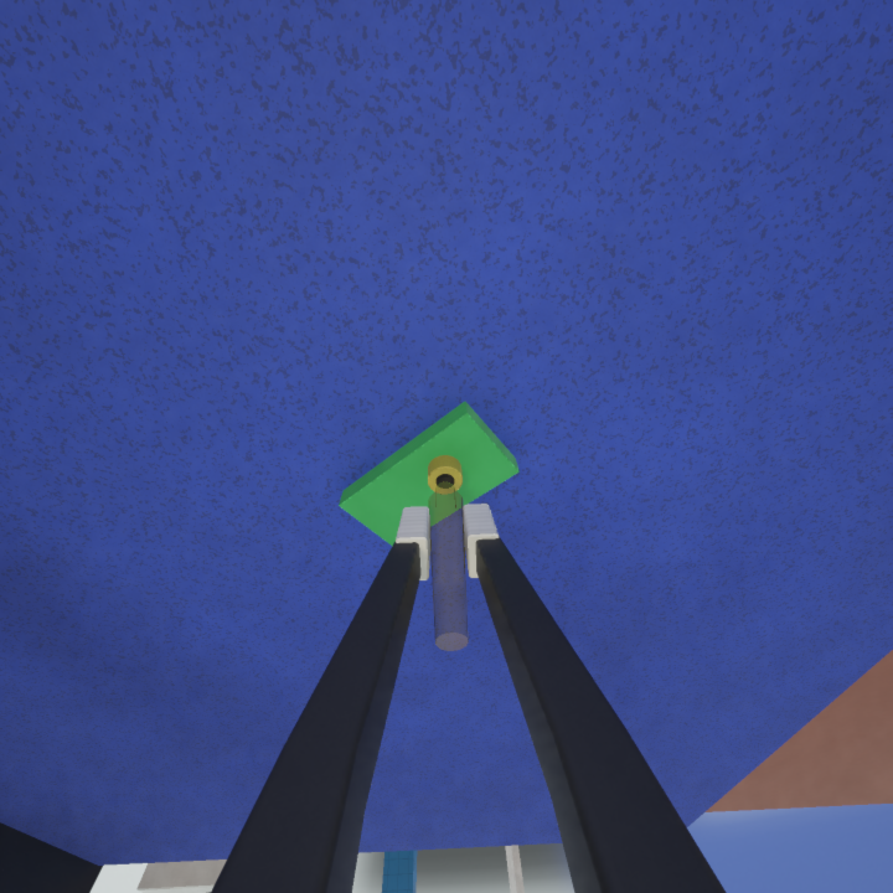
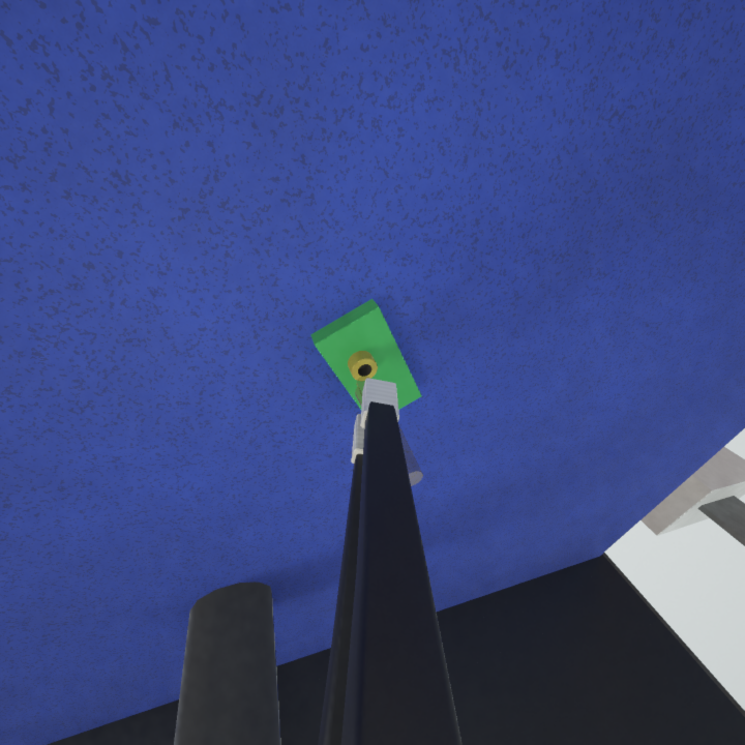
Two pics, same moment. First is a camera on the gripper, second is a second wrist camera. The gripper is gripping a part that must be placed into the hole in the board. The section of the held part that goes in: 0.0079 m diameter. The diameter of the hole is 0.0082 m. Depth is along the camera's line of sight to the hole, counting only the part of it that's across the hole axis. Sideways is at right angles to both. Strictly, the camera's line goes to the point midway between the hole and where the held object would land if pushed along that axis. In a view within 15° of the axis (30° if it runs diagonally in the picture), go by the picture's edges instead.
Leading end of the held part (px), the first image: (445, 489)
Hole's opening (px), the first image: (445, 481)
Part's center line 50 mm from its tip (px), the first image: (449, 599)
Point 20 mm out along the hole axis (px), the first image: (446, 513)
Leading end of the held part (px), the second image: (363, 381)
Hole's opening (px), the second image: (364, 370)
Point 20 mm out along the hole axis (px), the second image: (376, 392)
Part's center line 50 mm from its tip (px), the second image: (399, 453)
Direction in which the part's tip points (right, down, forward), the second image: [-0.32, -0.56, 0.77]
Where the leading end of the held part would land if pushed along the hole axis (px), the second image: (357, 370)
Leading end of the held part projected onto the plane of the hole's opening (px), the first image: (444, 473)
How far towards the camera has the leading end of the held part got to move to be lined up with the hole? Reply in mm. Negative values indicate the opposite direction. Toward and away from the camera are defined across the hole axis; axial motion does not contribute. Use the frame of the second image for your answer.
-2.1
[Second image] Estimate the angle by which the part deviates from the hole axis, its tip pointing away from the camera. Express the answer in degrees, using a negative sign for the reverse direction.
0
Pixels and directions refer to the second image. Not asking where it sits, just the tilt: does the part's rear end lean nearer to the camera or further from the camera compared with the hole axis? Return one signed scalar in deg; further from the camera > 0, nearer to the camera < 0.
0
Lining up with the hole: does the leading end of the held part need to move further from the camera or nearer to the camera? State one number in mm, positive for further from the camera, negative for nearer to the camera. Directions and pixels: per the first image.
4.1
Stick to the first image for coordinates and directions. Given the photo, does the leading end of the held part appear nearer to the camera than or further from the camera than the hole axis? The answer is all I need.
Nearer
